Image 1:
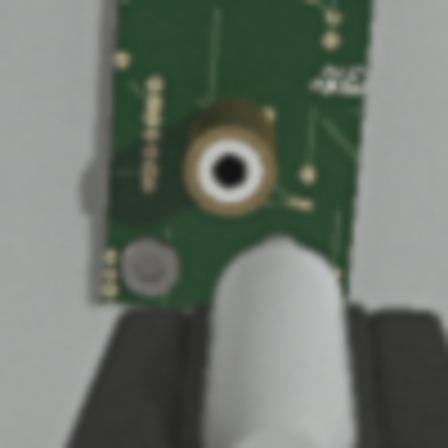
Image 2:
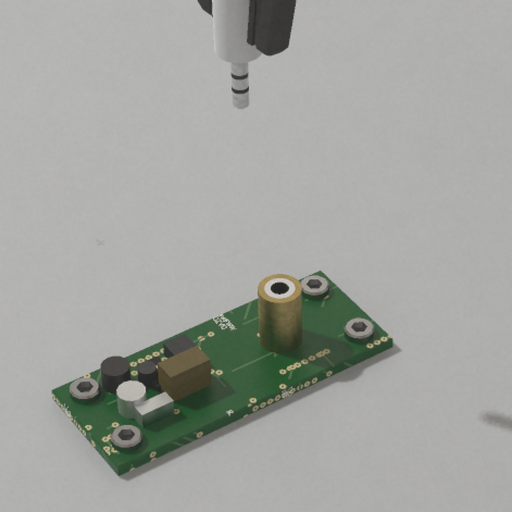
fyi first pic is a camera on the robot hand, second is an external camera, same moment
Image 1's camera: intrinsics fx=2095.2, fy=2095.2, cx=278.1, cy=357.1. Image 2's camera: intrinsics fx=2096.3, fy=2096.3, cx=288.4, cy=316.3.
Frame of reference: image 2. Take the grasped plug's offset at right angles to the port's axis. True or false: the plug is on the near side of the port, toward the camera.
False
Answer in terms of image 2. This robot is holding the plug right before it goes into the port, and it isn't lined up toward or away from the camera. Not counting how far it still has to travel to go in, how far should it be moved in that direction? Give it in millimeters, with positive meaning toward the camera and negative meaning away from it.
+1 mm
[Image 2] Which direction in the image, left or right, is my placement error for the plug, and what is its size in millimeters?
Left, 7 mm
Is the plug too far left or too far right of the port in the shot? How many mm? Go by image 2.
Left, 7 mm
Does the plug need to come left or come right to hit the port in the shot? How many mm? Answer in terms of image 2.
Right, 7 mm
